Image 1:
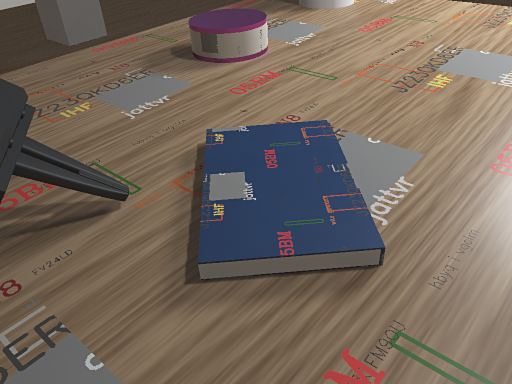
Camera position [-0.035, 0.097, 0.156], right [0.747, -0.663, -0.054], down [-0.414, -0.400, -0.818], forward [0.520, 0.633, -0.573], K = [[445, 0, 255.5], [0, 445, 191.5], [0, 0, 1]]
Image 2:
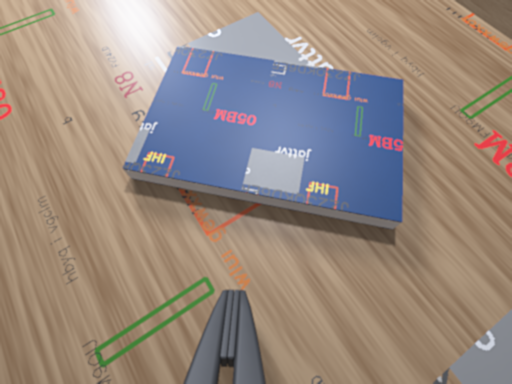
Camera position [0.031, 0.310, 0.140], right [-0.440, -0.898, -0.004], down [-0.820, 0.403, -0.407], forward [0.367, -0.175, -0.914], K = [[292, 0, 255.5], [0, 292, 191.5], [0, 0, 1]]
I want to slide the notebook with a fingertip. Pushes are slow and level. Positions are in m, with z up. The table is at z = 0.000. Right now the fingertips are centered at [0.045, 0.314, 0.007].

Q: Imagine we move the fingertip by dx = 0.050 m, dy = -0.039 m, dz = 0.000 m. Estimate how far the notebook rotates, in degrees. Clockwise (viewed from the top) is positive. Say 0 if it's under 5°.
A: 0
